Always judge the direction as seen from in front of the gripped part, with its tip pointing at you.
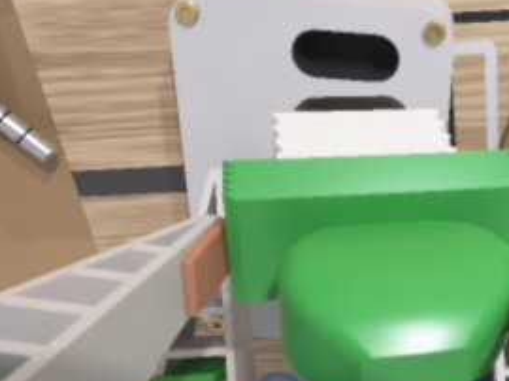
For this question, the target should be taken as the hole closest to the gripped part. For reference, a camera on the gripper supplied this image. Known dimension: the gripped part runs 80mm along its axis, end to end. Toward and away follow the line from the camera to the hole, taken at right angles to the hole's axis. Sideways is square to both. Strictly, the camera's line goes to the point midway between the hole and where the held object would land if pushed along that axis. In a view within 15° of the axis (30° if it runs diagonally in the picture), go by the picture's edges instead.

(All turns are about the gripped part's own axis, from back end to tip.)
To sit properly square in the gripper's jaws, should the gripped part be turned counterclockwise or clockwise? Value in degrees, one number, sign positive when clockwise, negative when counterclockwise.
2
